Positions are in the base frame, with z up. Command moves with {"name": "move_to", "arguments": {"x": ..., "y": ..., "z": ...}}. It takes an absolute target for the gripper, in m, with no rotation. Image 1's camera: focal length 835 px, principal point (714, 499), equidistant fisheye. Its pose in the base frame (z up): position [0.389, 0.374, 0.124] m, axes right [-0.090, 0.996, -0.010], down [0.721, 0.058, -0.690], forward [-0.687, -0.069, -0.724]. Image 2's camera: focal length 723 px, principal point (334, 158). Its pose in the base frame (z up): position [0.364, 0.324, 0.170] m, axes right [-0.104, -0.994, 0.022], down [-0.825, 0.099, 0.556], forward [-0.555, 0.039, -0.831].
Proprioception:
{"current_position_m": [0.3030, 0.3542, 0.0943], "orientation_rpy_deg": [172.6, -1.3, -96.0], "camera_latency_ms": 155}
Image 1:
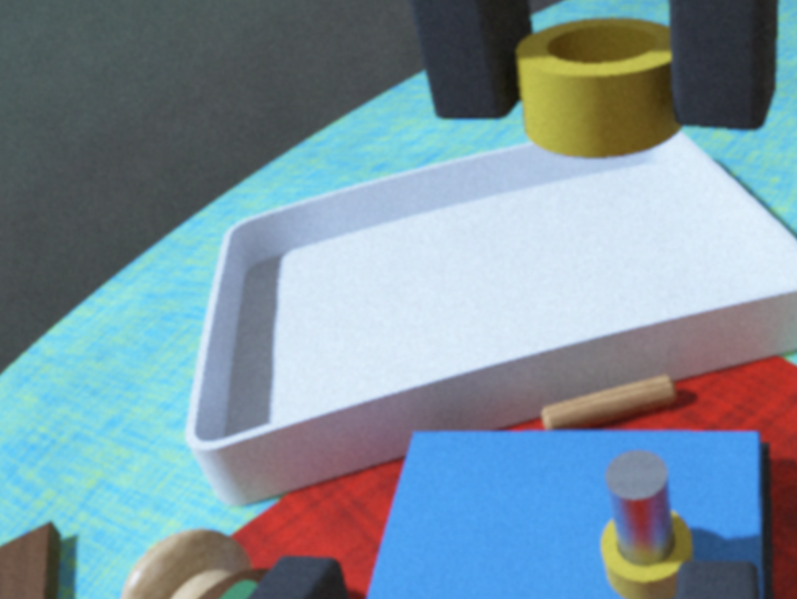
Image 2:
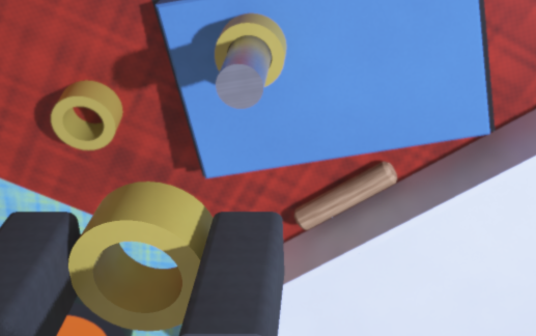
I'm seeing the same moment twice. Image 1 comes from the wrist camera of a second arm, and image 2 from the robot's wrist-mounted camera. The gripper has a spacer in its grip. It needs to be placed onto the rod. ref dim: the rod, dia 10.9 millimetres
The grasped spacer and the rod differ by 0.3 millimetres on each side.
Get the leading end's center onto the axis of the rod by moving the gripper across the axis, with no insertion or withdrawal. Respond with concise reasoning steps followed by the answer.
Now at [0.3030, 0.3542, 0.0943]
Move by [-0.0044, -0.0027, 0.0006]
x: 0.3030 - 0.0044 = 0.2986
y: 0.3542 - 0.0027 = 0.3515
z: 0.0943 + 0.0006 = 0.0949
Answer: {"name": "move_to", "arguments": {"x": 0.2986, "y": 0.3515, "z": 0.0949}}
